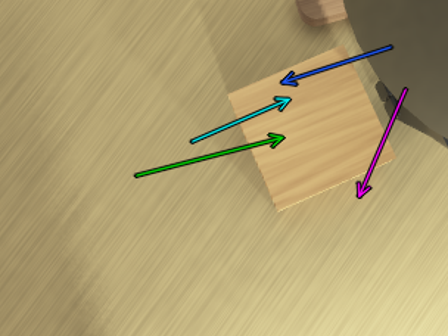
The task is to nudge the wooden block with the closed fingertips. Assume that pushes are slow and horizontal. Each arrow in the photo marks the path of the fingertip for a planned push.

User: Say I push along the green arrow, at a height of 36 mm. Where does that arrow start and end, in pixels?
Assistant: From (136, 175) to (282, 137)

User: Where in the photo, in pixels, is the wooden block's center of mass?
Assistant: (308, 133)

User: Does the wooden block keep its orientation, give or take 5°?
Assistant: Yes
